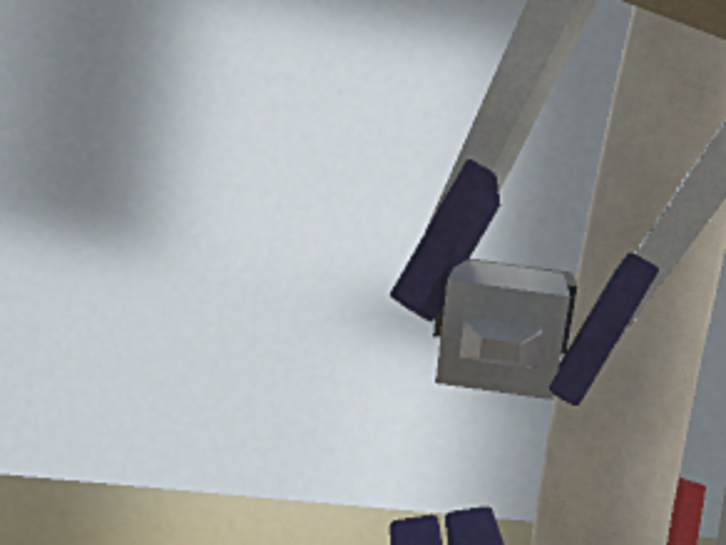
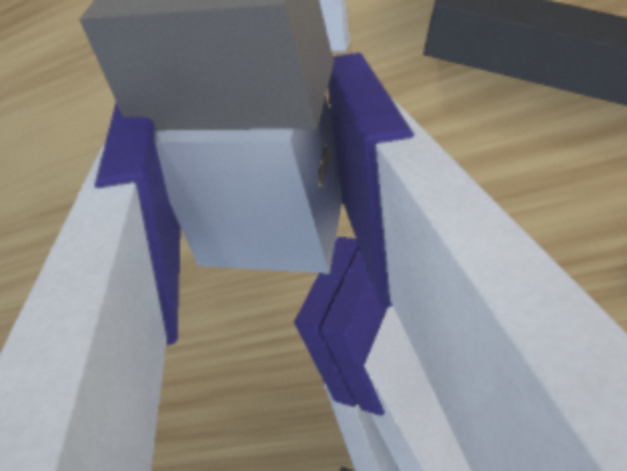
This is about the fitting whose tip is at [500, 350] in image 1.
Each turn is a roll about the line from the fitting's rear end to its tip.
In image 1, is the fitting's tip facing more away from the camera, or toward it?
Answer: toward
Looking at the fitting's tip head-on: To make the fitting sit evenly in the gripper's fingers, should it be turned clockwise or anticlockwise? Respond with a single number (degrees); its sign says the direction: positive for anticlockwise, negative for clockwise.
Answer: -21
